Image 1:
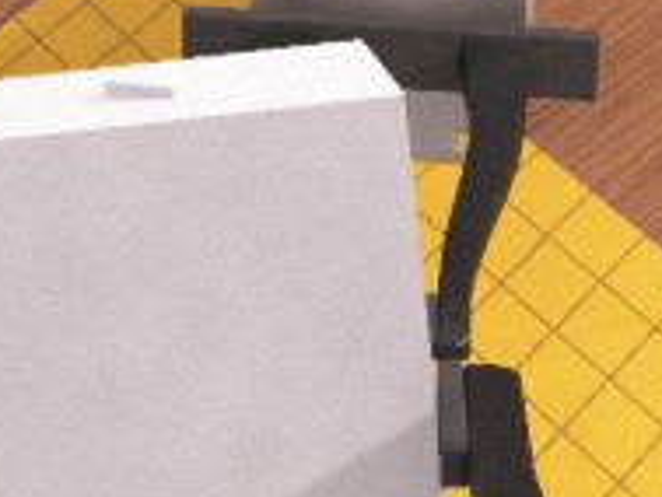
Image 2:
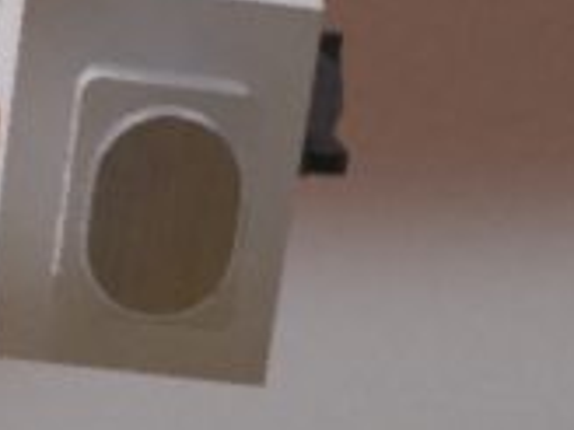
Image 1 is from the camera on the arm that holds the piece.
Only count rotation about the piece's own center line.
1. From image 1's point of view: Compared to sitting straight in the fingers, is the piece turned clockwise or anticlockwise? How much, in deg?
6° anticlockwise

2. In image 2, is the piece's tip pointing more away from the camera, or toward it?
Toward
